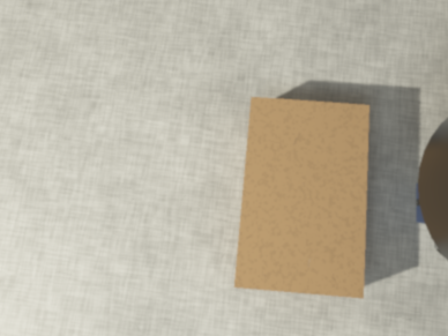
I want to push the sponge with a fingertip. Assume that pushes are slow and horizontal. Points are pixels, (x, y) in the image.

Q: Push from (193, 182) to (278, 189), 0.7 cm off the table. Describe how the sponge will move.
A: It slides along with almost no turn.
